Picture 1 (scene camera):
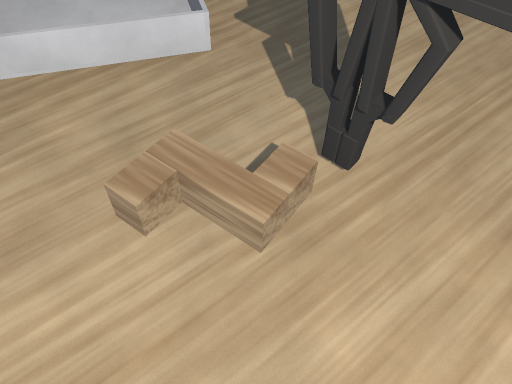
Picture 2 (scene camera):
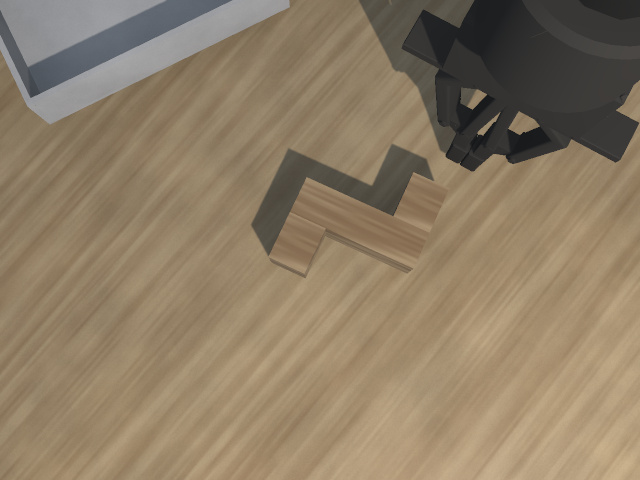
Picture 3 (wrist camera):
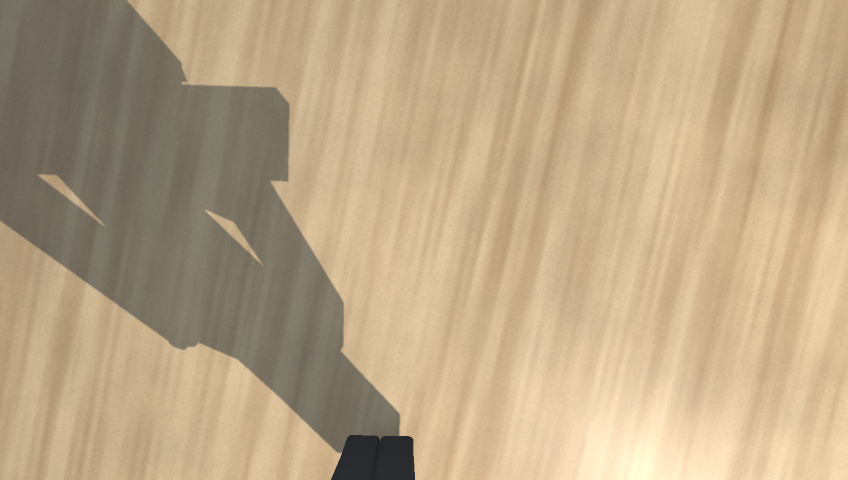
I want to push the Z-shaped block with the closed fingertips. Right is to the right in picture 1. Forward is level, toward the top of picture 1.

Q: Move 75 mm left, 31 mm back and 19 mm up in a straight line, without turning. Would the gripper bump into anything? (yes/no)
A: yes
